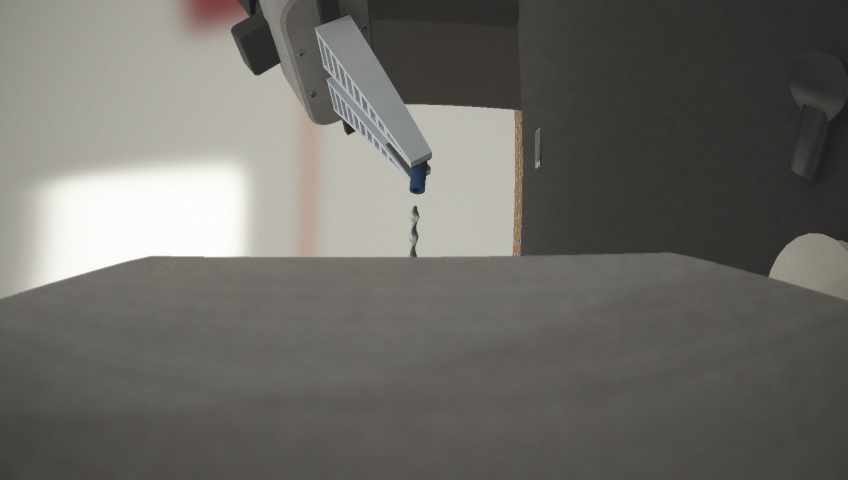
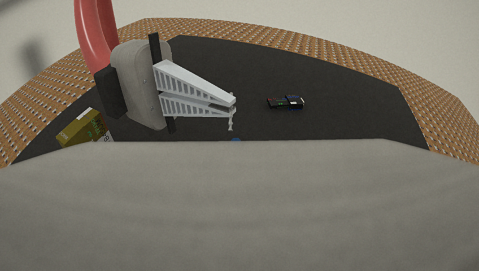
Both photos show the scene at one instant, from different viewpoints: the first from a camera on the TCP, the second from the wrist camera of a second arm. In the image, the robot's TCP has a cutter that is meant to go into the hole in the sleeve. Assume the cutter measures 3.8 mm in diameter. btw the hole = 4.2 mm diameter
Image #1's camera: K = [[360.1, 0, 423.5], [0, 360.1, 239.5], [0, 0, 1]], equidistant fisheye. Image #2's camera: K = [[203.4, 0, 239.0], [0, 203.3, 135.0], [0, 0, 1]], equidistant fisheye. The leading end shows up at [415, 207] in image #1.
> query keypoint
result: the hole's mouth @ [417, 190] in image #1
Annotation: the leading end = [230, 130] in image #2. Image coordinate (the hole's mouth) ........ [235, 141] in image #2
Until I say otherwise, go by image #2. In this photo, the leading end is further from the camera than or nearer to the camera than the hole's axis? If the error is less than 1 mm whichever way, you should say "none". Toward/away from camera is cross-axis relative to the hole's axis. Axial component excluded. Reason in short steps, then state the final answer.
Image #2: leading end at [230, 130], hole at [235, 141]
Image #1: leading end at [415, 207], hole at [417, 190]
Let g be the gap along the axis, d the offset away from image #2's camera, and s the offset to the right in image #2
s ≈ -3.9 mm
In image #2 it looks 8.0 mm out along the axis: 0.73 g - 0.69 d - 0.01 s = 8.0
In image #1 it looks 0.0 mm across the axis (right is positive): 1.0 d + 0.06 s = 0.0
Solving: g = 11.1 mm, d = 0.2 mm
Final answer: none
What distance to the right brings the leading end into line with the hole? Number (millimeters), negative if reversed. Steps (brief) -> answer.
Leading end at [230, 130], hole at [235, 141]
Gap along the axis ≈ 11.1 mm
Pushed straight in, it lands at [230, 141]
Its miss has a component of 5.3 px to the left
Scale that way ≈ 1.33 px/mm
Offset = 5.3 / 1.33 = 4.0 mm
Final answer: 4.0
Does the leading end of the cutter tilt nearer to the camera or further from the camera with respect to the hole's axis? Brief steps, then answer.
Leading end at [230, 130]
50 mm back along its center line: [231, 97]
If it were straight, that would be at [231, 95]
The difference has a component of 1.6 px further from the camera
At about 0.84 px/mm, that's 1.6 / 0.84 = 1.9 mm
Its tail end leans asin(1.9 / 50) = 2° that way, so its leading end points nearer to the camera
Final answer: nearer
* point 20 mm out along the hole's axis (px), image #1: [413, 230]
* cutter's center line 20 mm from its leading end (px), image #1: [413, 250]
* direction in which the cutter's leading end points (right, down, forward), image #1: [0.03, -0.92, 0.39]
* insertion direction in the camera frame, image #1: [0.07, -0.92, 0.39]
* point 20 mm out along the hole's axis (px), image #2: [235, 123]
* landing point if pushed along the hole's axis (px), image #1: [417, 185]
